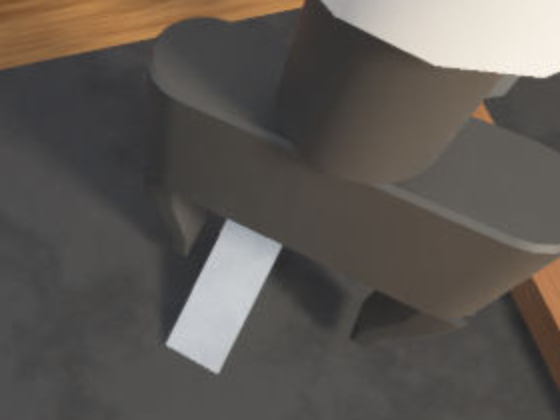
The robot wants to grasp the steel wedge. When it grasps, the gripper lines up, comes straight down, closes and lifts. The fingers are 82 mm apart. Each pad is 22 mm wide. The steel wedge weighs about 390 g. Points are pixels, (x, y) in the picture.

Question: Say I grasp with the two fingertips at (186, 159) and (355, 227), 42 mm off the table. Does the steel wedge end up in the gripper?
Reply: Yes
